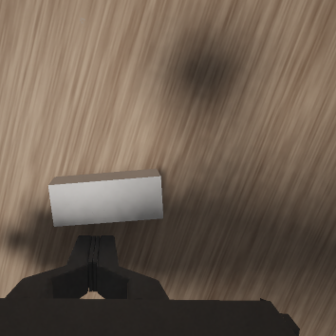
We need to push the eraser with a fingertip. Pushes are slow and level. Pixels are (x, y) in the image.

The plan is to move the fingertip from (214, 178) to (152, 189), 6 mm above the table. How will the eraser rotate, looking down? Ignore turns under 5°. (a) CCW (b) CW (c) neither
c
